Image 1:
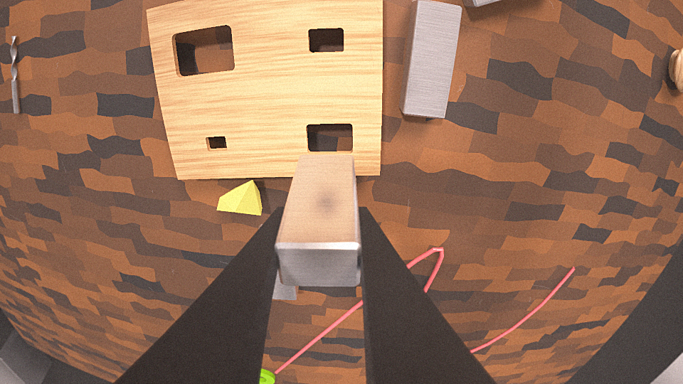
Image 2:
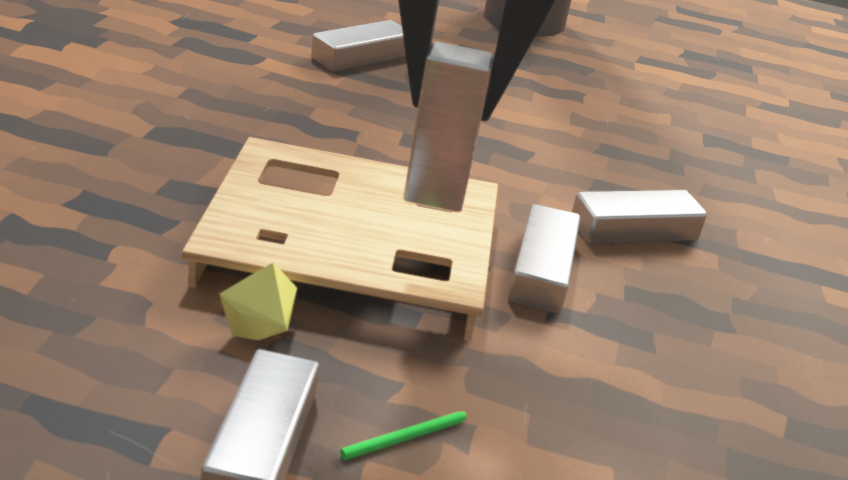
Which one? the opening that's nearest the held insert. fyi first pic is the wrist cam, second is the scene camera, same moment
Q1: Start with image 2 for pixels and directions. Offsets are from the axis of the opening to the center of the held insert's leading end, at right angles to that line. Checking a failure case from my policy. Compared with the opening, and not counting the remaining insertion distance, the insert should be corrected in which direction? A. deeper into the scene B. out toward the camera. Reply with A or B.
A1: A

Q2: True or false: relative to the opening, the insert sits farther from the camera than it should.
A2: False

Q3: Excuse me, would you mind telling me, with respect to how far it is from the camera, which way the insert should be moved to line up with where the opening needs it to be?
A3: Farther from the camera
